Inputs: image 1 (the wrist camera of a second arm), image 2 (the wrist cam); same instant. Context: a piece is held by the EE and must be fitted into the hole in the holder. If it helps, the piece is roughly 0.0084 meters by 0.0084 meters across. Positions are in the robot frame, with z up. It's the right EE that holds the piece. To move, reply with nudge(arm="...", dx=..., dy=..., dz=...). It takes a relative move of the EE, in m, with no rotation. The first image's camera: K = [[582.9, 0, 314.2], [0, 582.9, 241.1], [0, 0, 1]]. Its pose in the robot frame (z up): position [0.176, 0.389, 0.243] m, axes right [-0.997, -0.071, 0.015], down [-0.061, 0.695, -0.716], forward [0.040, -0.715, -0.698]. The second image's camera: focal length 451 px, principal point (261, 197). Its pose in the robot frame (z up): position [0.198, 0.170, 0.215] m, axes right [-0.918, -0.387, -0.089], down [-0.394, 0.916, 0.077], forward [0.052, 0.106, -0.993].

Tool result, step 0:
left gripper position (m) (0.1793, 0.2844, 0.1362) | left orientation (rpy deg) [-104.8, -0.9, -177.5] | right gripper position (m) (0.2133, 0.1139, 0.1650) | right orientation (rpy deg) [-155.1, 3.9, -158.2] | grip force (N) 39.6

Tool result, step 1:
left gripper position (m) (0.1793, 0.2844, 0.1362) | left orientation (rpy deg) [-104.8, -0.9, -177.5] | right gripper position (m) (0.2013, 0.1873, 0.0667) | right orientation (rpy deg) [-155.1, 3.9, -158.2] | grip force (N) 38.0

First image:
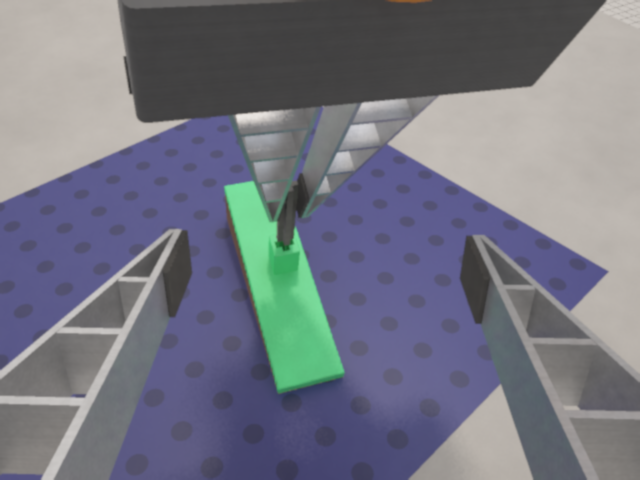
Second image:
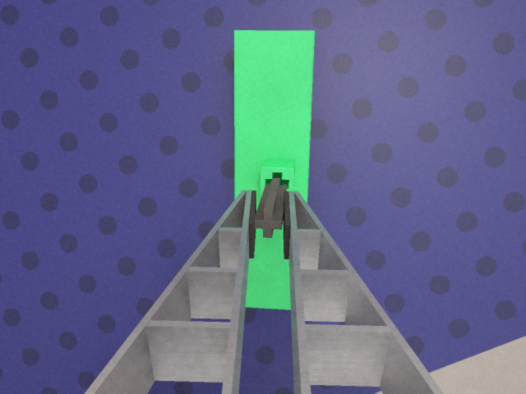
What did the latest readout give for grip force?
38.0 N
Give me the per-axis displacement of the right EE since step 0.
(-0.0120, 0.0734, -0.0983)
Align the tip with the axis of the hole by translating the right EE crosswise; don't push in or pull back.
nudge(arm="right", dx=0.0002, dy=-0.0005, dz=0.0001)
